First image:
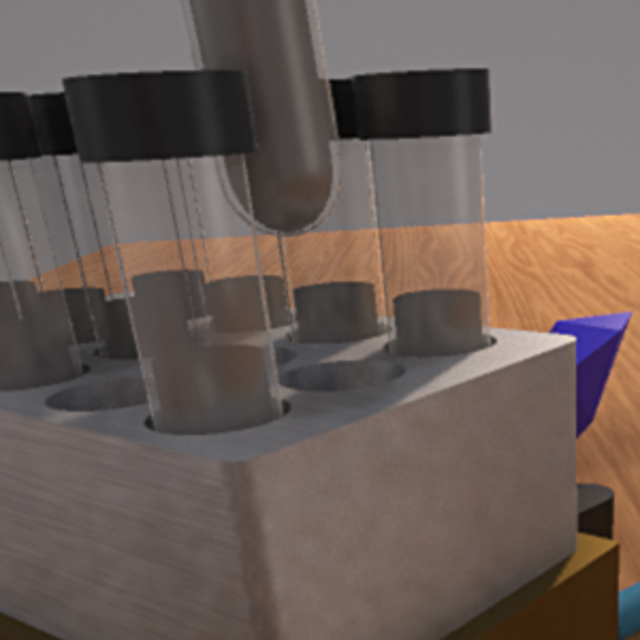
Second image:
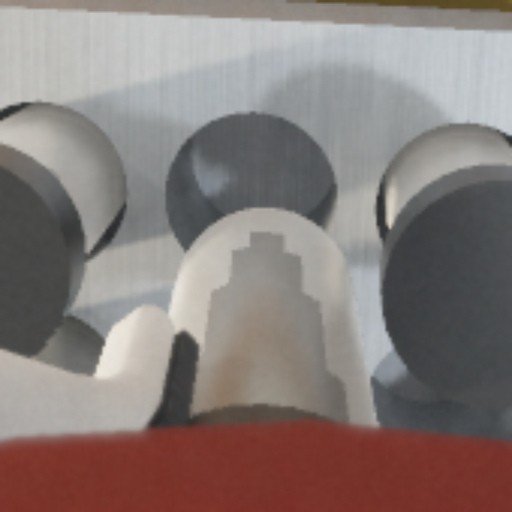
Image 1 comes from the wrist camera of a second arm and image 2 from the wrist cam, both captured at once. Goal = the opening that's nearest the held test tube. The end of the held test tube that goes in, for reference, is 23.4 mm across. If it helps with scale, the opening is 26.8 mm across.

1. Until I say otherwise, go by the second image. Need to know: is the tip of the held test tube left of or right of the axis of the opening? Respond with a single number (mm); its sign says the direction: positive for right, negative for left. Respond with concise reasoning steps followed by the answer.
Tip at (265, 273), opening at (251, 199)
Gap along the axis ≈ 27.2 mm
Pushed straight in, it lands at (273, 232)
Its miss has a component of 21.7 px right
Scale that way ≈ 6.45 px/mm
Offset = 21.7 / 6.45 = 3.4 mm
So: +3.4

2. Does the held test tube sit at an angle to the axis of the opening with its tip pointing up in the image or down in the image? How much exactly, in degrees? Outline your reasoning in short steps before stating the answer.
Tip at (265, 273)
50 mm back along its center line: (261, 405)
If it were straight, that would be at (242, 384)
The difference has a component of 20.6 px down in the image
At about 9.03 px/mm, that's 20.6 / 9.03 = 2.3 mm
Its rear end leans asin(2.3 / 50) = 3° that way, so its tip points up in the image
So: up, 3°

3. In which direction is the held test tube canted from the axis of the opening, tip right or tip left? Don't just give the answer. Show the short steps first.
Tip at (265, 273)
50 mm back along its center line: (261, 405)
If it were straight, that would be at (242, 384)
The difference has a component of 18.7 px right
At about 9.5 px/mm, that's 18.7 / 9.5 = 2.0 mm
Its rear end leans asin(2.0 / 50) = 2° that way, so its tip points left
So: left

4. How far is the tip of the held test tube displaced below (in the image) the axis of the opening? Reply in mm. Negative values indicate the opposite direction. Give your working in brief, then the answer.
Tip at (265, 273), opening at (251, 199)
Gap along the axis ≈ 27.2 mm
Pushed straight in, it lands at (273, 232)
Its miss has a component of 33.0 px down in the image
Scale that way ≈ 6.36 px/mm
Offset = 33.0 / 6.36 = 5.2 mm
So: +5.2
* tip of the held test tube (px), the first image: (293, 235)
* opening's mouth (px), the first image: (341, 374)
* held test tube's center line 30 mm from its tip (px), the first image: (258, 55)
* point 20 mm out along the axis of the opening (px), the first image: (329, 272)
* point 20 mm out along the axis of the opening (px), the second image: (243, 225)
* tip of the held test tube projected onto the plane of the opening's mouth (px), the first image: (312, 376)
